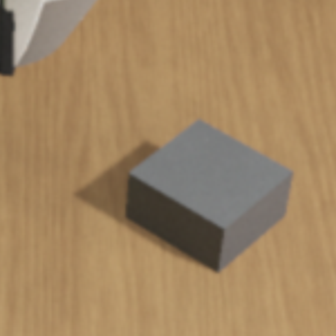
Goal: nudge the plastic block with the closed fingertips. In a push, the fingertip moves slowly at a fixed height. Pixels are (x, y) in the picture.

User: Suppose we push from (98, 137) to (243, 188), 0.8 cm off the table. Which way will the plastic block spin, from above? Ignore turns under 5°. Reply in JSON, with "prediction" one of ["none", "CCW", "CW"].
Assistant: {"prediction": "CW"}
